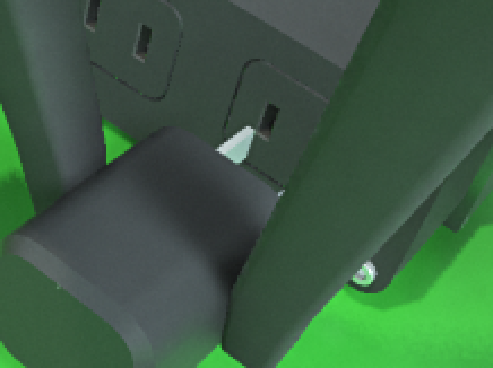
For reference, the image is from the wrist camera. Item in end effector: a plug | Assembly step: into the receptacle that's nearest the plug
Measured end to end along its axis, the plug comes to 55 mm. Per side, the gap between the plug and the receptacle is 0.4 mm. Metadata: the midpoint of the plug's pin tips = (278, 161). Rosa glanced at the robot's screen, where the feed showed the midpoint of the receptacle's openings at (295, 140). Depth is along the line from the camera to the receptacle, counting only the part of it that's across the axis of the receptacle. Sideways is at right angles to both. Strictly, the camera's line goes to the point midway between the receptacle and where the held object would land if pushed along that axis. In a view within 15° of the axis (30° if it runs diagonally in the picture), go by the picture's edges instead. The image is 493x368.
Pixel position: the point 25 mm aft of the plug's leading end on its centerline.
(189, 234)
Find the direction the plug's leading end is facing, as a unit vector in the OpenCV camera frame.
[0.63, -0.55, 0.55]
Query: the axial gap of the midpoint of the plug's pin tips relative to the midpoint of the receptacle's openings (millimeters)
11.4
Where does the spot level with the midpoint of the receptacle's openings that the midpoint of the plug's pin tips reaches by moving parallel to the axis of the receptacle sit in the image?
(311, 133)
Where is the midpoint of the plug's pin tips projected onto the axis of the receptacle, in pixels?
(262, 167)
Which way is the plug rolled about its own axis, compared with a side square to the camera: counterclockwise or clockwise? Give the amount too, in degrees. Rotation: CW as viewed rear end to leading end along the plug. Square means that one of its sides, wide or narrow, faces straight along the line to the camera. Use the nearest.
22.5° counterclockwise
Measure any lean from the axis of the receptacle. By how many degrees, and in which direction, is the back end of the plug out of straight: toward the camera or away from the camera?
1.7°, away from the camera
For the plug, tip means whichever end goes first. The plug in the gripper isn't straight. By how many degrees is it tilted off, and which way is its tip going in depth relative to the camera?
1.7°, tip toward the camera
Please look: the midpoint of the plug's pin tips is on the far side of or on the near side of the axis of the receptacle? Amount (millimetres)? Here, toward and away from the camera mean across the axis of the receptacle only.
3.8 mm to the near side
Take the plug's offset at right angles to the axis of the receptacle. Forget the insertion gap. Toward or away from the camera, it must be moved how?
Away from the camera
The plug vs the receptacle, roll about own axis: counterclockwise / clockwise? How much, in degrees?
0.0°
